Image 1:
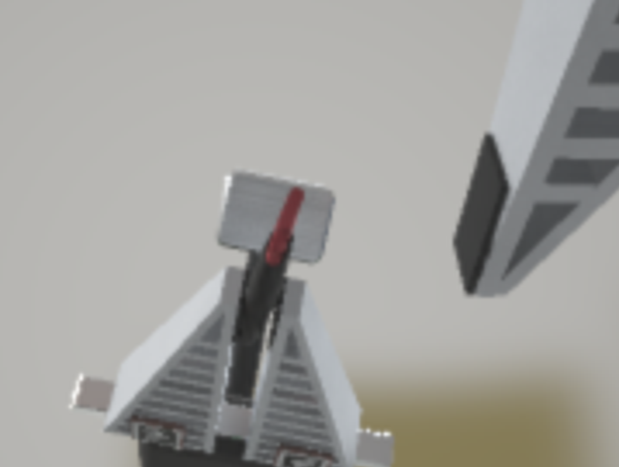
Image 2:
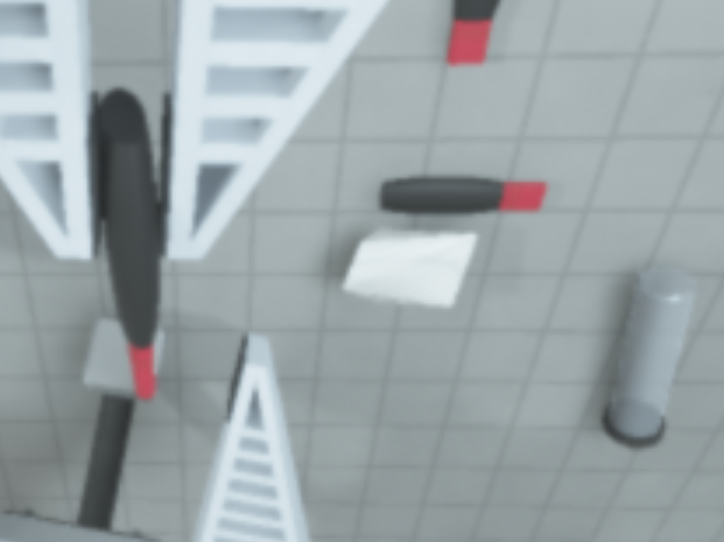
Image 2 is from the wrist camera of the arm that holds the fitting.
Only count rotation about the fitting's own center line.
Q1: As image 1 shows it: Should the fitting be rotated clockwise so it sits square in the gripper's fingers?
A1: no
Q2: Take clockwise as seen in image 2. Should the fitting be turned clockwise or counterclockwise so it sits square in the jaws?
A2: clockwise
